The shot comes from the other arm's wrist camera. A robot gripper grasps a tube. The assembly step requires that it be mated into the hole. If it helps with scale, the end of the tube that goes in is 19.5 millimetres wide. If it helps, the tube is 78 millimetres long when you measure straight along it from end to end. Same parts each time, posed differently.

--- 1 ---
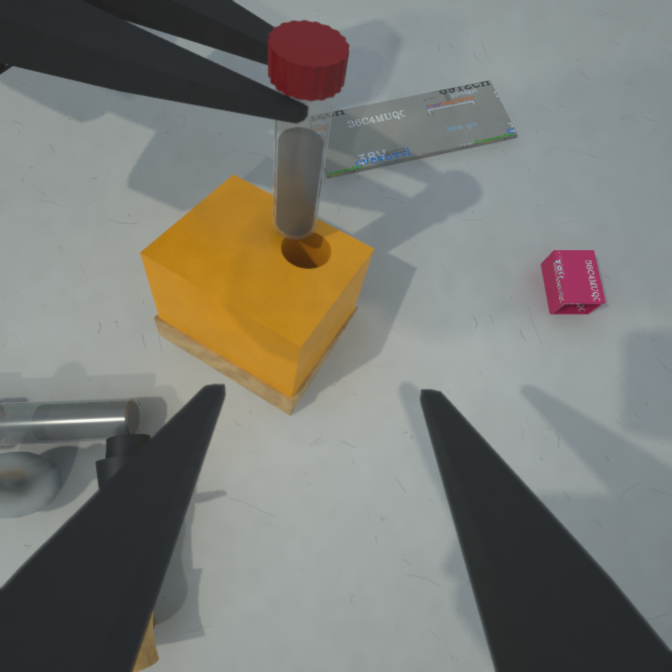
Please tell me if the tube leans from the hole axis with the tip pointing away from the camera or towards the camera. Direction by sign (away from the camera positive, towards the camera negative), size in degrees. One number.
3
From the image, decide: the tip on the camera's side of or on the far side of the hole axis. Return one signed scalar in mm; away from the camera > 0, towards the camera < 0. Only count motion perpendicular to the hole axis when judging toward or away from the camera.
10
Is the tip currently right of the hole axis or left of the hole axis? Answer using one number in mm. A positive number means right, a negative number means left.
-7

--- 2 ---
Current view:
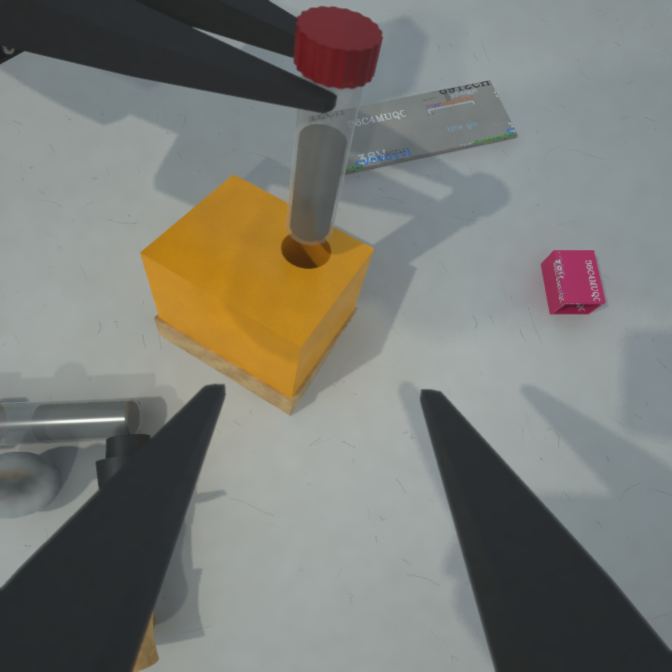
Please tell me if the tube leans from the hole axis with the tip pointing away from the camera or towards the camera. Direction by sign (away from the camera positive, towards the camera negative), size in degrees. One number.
0
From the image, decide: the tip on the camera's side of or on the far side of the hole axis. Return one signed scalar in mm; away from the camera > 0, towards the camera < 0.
0
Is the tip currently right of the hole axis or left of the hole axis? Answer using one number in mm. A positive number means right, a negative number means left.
0

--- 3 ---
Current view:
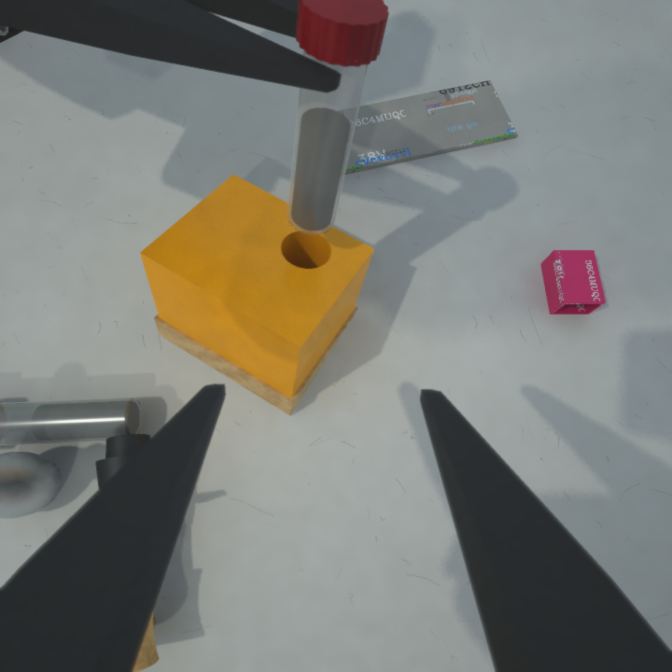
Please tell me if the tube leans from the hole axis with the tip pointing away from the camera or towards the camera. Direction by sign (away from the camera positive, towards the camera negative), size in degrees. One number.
0
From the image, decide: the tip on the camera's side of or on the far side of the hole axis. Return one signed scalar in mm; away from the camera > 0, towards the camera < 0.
0
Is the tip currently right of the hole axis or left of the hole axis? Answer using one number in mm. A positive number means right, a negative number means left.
0

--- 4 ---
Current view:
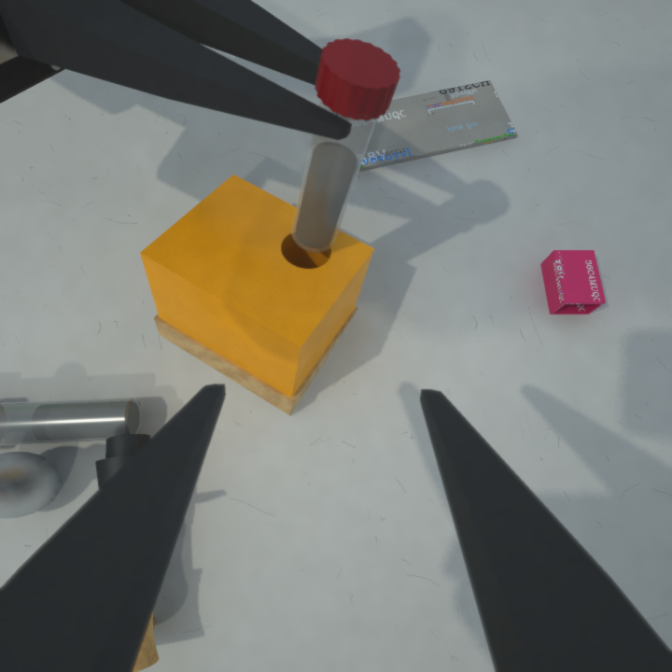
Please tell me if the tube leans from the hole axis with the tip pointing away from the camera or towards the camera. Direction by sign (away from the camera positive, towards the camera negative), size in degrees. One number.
2
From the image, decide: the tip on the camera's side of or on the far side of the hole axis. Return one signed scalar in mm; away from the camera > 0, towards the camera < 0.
5
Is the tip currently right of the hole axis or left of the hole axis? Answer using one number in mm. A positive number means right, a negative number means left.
2

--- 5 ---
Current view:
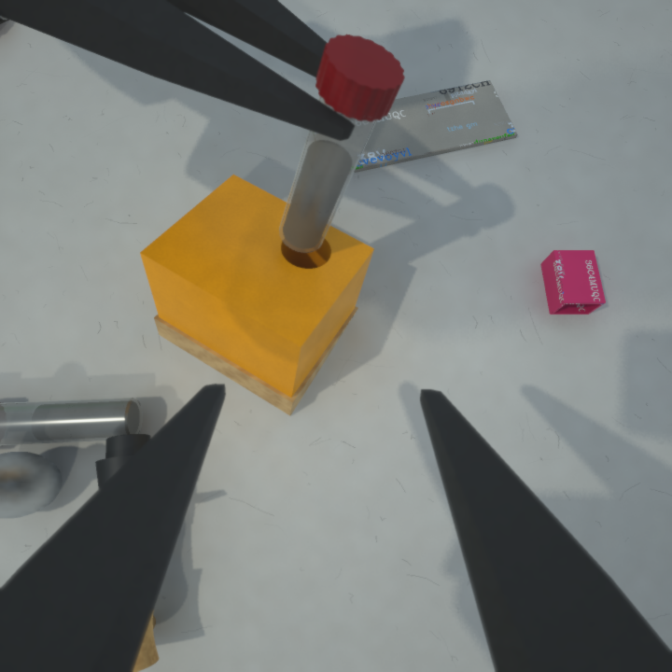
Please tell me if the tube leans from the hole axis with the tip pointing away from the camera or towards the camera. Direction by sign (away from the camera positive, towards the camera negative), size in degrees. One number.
3
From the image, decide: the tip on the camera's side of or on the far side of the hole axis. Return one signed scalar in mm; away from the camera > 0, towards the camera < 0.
1
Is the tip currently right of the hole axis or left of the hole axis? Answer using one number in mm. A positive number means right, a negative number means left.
-3

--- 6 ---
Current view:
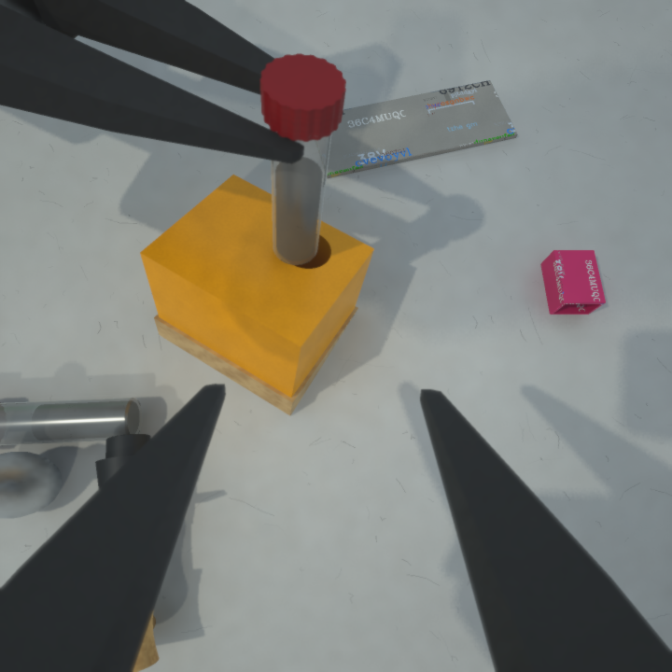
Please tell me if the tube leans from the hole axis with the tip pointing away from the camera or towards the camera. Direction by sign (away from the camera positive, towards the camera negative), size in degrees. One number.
7
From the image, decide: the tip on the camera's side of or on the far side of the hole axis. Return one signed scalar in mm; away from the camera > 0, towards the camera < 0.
-2
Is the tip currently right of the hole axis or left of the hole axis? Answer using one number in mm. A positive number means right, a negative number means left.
-5

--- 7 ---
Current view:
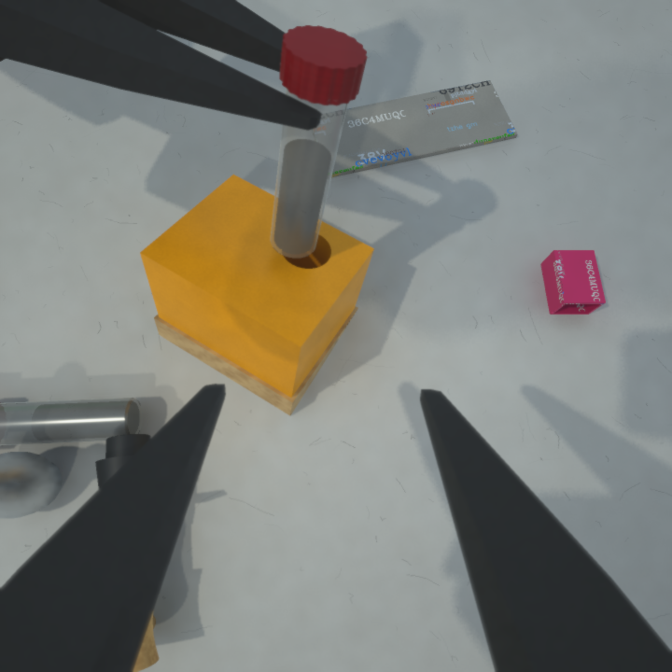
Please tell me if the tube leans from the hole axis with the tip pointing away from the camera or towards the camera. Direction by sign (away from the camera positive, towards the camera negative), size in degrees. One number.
-2
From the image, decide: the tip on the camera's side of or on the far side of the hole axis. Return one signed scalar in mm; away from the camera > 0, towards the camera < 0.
-4
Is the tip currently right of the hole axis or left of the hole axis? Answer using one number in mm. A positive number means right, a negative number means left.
-6

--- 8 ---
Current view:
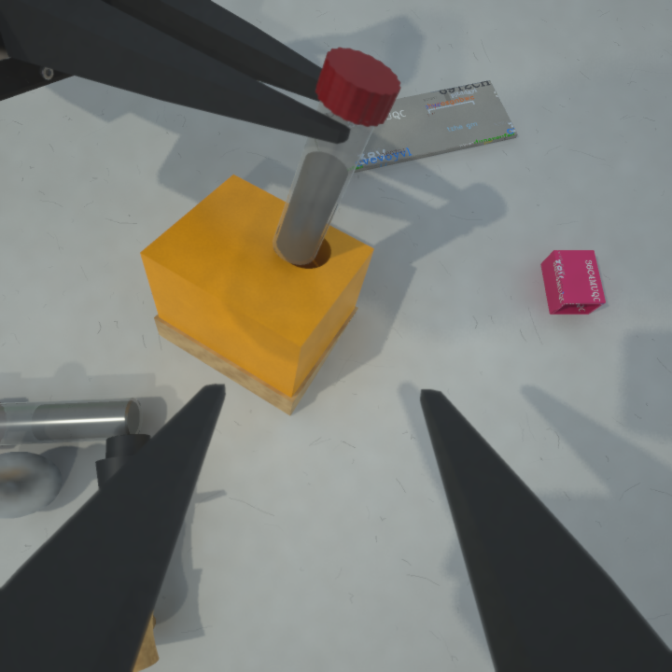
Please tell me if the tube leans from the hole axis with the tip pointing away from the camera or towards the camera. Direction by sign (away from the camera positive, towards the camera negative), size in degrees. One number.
-4
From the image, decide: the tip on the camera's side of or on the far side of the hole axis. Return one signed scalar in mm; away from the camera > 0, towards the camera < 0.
-3
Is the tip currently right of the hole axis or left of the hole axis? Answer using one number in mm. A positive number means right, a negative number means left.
-5
